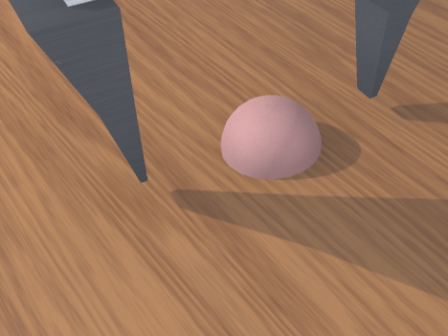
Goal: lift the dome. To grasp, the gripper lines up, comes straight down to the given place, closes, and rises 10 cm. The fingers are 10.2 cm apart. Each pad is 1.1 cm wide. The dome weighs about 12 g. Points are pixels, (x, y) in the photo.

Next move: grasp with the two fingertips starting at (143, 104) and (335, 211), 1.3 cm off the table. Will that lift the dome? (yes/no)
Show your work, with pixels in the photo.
Way in: clear.
Between the pads: nothing. They close 0.2 cm to the side of it.
Answer: no
